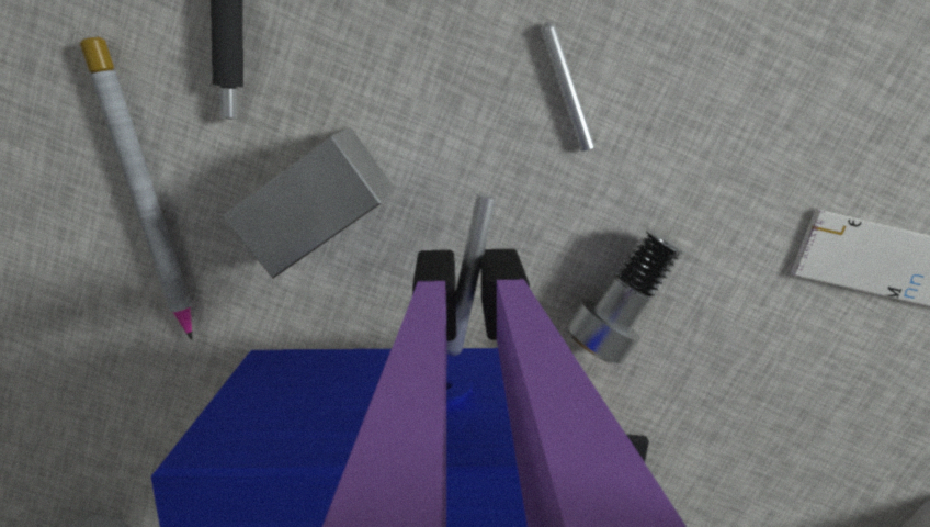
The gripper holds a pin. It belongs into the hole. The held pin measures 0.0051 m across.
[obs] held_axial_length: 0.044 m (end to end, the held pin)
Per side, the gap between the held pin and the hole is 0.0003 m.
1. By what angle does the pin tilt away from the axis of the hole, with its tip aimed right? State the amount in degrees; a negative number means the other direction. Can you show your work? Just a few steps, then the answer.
Tip at [451, 354]
30 mm back along its center line: [474, 250]
If it were straight, that would be at [449, 248]
The difference has a component of 25.2 px right
At about 3.87 px/mm, that's 25.2 / 3.87 = 6.5 mm
Its tail end leans asin(6.5 / 30) = 13° that way, so its tip points left
Answer: -13
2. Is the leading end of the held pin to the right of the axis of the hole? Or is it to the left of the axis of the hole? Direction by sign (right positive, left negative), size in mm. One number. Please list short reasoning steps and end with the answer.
Tip at [451, 354], hole at [441, 384]
Gap along the axis ≈ 9.1 mm
Pushed straight in, it lands at [452, 385]
Its miss has a component of 11.1 px right
Scale that way ≈ 3.62 px/mm
Offset = 11.1 / 3.62 = 3.1 mm
Answer: 3.1
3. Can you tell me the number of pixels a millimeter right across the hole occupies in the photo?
3.6
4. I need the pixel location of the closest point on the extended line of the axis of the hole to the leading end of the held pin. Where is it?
[440, 354]
